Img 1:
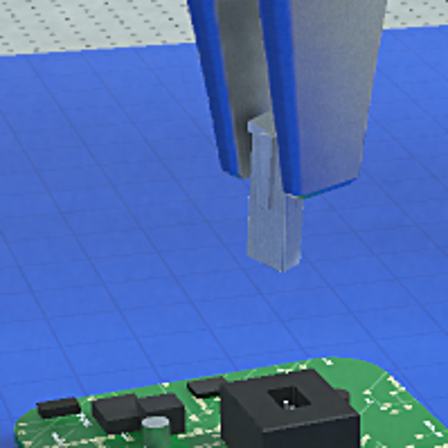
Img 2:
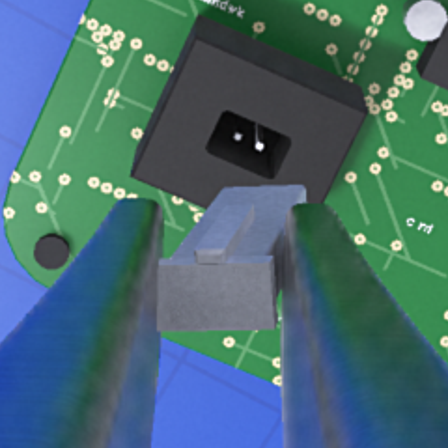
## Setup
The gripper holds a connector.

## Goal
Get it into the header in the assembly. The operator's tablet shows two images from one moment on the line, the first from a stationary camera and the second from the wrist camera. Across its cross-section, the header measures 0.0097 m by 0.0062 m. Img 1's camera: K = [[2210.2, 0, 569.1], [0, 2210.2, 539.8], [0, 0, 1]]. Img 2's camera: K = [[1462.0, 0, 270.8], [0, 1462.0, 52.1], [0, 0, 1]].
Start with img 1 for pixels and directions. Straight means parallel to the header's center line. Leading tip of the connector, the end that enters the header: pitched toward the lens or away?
Away
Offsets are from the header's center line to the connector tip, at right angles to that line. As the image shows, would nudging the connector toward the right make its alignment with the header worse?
No
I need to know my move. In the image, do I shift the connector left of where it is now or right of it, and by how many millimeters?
Right of it, 2.5 mm
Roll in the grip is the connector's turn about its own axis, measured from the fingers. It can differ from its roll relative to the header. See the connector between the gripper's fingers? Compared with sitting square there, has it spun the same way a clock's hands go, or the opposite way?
It has spun the opposite way to a clock's hands, by 6°.
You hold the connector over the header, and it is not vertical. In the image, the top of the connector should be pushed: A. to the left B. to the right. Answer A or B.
A
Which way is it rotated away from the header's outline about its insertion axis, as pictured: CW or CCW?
CCW
